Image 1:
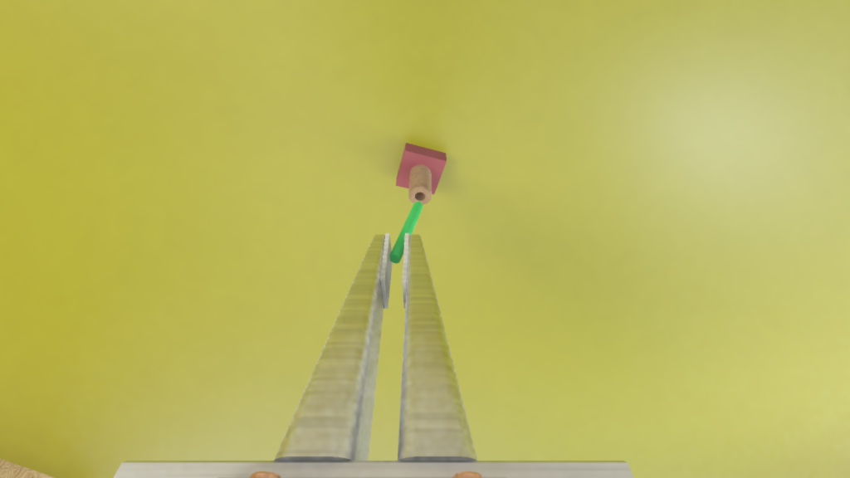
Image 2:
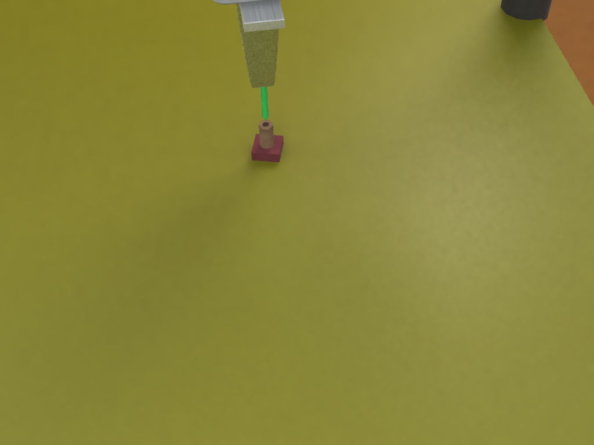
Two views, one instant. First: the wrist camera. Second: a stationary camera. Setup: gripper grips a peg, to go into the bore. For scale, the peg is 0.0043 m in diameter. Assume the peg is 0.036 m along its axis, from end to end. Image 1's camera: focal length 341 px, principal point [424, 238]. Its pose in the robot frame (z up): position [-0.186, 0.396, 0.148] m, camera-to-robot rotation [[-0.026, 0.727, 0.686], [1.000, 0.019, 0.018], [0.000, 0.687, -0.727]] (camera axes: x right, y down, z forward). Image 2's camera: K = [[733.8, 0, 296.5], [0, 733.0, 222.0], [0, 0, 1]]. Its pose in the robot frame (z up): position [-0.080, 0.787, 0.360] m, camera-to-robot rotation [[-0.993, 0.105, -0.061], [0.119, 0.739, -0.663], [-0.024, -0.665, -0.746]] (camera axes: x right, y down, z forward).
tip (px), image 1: [419, 202]
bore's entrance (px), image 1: [420, 196]
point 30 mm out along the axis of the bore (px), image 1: [419, 244]
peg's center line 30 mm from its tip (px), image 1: [399, 248]
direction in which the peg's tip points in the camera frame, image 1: [0.24, -0.64, 0.73]
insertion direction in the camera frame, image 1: [0.00, -0.69, 0.73]
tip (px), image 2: [265, 119]
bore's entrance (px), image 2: [265, 124]
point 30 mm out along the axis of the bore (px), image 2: [263, 89]
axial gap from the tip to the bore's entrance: 4.2 mm
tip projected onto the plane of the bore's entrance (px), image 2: [265, 124]
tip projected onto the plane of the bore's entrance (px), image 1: [419, 196]
